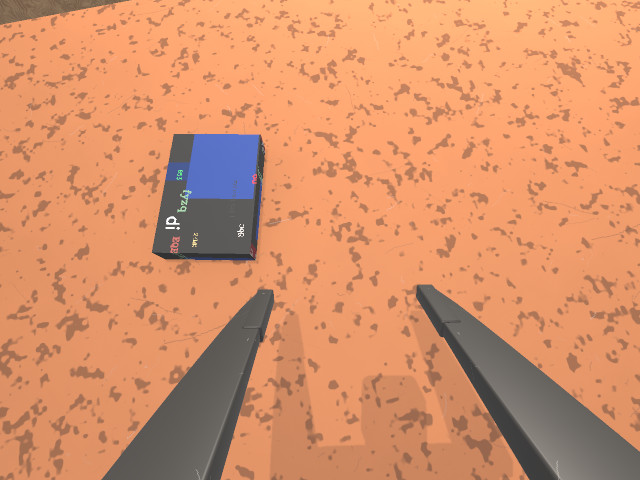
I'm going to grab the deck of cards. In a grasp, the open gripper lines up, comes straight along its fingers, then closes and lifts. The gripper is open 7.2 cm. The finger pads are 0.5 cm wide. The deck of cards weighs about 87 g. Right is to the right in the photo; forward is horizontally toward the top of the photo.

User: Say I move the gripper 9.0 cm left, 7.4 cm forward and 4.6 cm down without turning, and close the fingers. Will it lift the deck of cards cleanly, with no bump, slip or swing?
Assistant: Yes.

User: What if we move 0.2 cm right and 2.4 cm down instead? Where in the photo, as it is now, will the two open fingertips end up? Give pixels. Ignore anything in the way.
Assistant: (283, 301) and (407, 297)

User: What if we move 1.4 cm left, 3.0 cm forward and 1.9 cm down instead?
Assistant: (258, 248) and (379, 244)

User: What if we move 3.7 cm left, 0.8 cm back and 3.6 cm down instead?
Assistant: (221, 317) and (339, 313)

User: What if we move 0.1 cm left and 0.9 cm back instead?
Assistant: (270, 313) and (414, 309)
